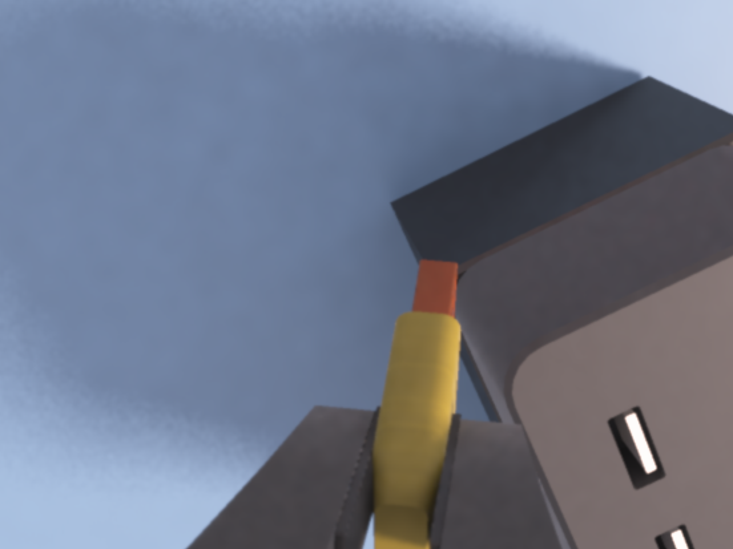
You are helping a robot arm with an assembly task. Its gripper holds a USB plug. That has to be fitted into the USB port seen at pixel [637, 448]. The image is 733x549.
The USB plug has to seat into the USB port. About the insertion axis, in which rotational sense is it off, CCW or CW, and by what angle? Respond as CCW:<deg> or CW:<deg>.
CW:24

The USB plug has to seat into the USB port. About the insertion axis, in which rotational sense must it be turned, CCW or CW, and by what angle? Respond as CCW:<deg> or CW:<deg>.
CCW:24

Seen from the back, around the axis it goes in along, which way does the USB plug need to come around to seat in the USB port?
Counterclockwise

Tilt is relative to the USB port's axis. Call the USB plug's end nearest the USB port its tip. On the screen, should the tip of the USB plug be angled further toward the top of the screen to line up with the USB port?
No

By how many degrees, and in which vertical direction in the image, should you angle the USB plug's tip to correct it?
24° down

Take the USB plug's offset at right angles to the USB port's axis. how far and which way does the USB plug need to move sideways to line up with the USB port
29.3 mm right

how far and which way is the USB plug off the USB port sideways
29.3 mm left

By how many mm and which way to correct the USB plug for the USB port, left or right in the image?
29.3 mm right

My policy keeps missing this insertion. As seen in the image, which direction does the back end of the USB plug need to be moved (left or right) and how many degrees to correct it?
Right, 15 degrees

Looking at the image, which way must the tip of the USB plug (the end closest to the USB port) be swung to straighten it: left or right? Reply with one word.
left

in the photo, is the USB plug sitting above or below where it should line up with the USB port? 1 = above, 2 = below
1

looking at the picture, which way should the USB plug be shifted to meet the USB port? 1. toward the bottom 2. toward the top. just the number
1

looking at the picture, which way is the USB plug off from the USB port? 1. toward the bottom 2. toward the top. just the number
2
